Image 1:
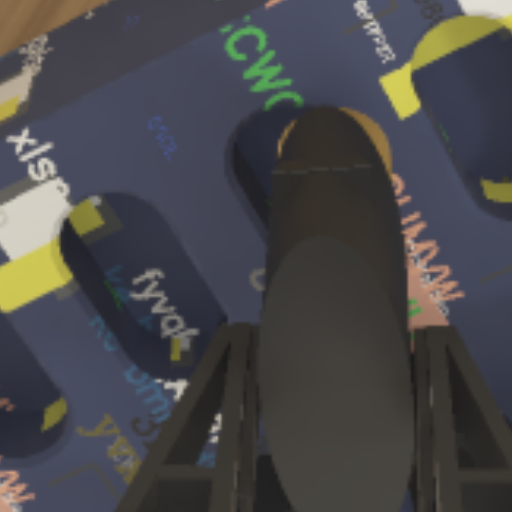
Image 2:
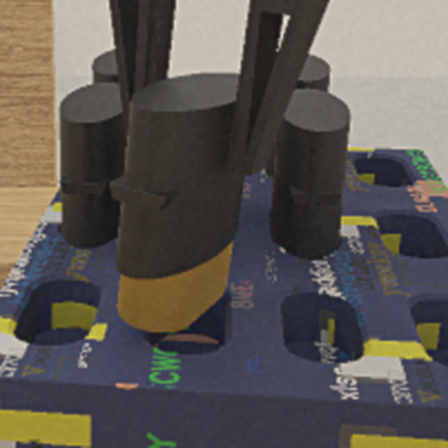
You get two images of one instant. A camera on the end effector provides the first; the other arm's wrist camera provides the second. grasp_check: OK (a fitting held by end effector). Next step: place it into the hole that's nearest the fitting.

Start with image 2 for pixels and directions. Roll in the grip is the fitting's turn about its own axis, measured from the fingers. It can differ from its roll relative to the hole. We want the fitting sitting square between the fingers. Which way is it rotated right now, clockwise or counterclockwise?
Right now it's rotated counterclockwise, by 6°.
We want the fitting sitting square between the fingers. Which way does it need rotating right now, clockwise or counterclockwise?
It needs rotating clockwise, by 6°.
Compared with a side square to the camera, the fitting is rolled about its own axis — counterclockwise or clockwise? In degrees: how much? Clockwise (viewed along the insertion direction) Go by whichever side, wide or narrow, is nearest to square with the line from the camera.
23 degrees clockwise
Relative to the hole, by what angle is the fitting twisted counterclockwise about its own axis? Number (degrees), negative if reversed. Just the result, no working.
-22
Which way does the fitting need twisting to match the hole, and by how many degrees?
Counterclockwise, 22°
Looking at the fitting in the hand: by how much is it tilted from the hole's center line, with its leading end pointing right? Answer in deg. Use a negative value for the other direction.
-5
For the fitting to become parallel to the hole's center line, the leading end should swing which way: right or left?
right
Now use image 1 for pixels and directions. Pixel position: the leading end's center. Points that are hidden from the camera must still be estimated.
(339,207)
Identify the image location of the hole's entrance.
(318,210)
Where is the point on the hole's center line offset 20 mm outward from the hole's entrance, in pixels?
(327,288)
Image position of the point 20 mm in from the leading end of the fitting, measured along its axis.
(338,294)
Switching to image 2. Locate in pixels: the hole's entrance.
(188,313)
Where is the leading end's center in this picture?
(173,301)
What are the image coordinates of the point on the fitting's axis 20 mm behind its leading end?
(185,202)
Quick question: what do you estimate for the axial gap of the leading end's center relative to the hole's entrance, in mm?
2.6
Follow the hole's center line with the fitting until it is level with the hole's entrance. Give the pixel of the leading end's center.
(172,313)
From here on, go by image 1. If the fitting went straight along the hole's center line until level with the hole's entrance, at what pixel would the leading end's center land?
(338,198)
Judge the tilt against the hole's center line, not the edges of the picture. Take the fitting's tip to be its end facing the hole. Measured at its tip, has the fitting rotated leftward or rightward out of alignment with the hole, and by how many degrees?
Rightward, 4°
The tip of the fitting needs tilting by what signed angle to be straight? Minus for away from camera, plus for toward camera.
-2°
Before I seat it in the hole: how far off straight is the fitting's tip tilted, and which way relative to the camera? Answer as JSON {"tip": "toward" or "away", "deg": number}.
{"tip": "toward", "deg": 2}
